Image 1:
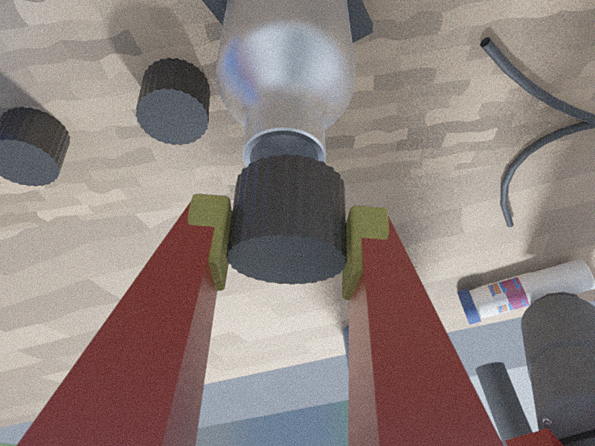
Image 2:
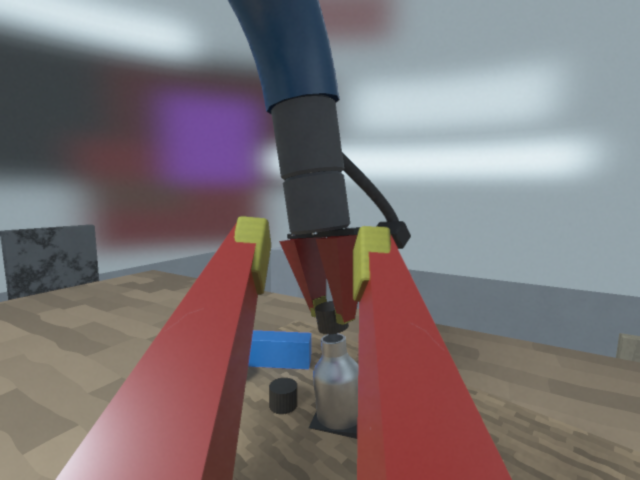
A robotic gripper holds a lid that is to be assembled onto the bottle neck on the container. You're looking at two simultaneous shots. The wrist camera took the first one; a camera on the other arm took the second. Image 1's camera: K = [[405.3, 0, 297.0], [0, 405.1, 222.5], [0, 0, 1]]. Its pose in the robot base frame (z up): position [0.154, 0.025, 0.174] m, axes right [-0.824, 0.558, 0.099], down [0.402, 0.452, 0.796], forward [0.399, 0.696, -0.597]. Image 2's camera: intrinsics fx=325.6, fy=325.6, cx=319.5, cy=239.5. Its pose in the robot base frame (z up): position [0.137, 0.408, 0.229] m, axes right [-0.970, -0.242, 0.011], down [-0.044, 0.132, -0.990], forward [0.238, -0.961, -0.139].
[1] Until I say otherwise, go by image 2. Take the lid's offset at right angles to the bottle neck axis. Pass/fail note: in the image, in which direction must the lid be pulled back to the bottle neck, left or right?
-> Left
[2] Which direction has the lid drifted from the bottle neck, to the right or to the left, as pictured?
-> It has drifted to the right.
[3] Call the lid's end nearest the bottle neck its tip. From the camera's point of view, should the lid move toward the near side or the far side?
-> Toward the far side.
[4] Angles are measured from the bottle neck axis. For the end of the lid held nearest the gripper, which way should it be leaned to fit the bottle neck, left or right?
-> right
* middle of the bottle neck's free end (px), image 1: (284, 160)
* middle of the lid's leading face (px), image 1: (290, 188)
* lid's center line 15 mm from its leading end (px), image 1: (288, 234)
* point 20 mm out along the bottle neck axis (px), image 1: (282, 214)
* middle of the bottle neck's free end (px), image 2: (333, 338)
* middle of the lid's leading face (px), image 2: (333, 327)
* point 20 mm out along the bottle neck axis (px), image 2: (331, 319)
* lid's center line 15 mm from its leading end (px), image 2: (331, 313)
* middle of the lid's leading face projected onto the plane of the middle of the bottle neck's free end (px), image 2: (334, 338)
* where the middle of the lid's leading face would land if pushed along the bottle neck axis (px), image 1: (290, 159)
